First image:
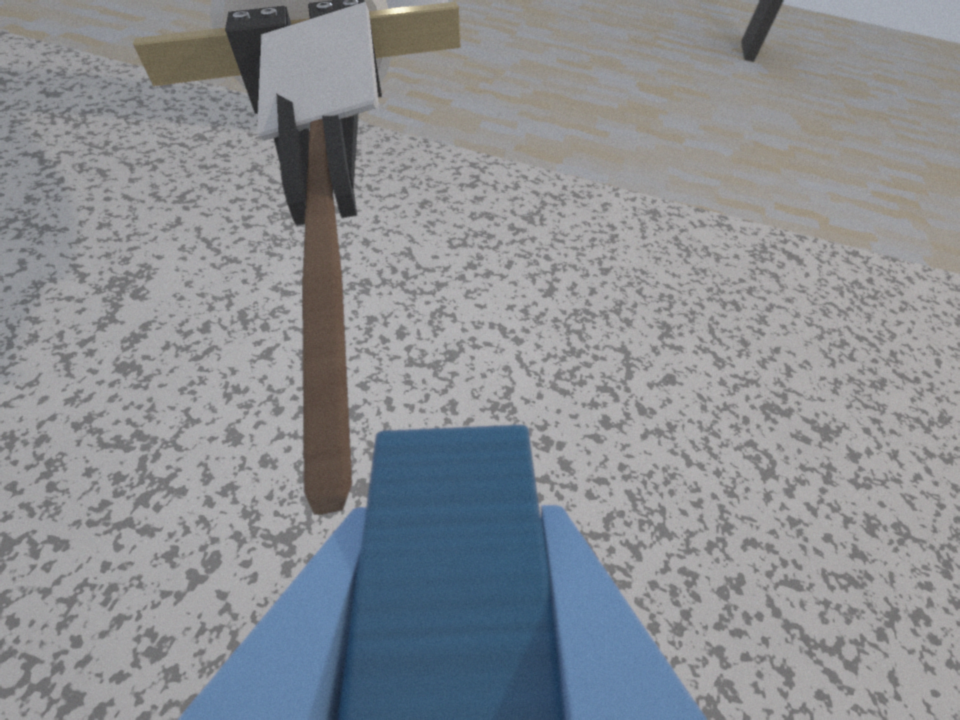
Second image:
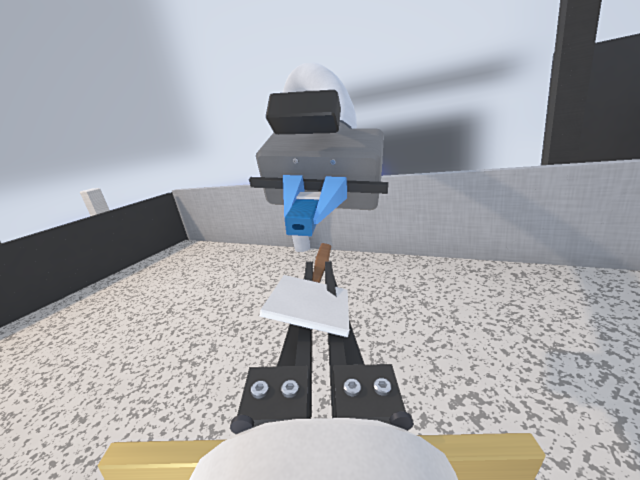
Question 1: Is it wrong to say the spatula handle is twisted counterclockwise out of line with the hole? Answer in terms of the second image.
Yes
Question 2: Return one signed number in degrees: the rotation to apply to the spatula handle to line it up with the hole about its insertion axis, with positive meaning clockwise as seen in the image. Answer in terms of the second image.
-12.2
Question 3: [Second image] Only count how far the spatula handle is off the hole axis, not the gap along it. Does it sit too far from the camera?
Yes.
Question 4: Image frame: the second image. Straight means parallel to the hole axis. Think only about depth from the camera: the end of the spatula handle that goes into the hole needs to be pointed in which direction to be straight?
Toward the camera
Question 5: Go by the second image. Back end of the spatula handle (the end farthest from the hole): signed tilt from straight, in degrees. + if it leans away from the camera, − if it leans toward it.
-21.2°
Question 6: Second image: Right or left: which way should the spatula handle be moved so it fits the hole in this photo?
left
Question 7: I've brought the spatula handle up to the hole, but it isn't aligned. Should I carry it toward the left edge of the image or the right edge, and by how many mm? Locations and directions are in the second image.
The left edge, 25.1 mm
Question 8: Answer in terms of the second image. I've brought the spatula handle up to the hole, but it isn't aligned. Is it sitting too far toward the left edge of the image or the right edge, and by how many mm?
The right edge, 25.1 mm
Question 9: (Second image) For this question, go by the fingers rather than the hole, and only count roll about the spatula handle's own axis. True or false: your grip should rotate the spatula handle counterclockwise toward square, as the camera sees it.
True
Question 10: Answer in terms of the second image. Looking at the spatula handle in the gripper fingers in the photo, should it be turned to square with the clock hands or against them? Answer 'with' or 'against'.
against
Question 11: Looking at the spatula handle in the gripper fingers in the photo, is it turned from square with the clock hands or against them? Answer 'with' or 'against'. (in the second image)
with
